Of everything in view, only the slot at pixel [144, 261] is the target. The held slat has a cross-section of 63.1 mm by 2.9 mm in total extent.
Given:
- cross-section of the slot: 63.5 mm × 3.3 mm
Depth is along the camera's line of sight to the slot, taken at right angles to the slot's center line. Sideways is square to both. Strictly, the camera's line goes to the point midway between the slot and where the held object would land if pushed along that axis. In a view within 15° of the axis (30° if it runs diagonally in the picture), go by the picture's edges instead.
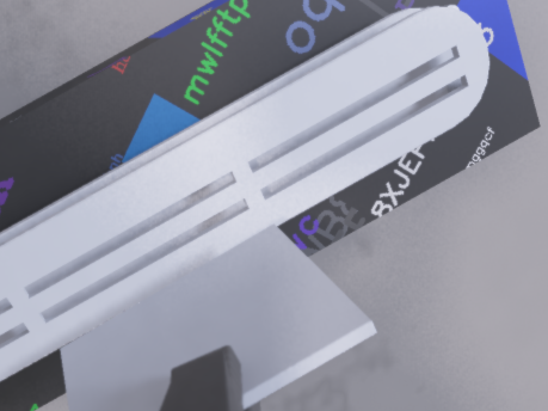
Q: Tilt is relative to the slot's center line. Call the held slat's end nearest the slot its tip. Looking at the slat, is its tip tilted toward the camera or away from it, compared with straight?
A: toward

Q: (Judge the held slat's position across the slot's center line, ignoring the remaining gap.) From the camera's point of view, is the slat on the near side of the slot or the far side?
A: The far side.

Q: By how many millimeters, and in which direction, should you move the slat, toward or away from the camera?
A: 6 mm toward the camera

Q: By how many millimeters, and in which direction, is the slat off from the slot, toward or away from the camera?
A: 6 mm away from the camera

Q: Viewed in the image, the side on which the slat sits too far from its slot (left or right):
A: Right

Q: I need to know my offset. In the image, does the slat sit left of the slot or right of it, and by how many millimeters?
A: Right of it, 2 mm

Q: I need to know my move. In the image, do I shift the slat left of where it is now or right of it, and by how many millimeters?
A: Left of it, 2 mm

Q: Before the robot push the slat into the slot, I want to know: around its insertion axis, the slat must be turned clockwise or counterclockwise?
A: Clockwise
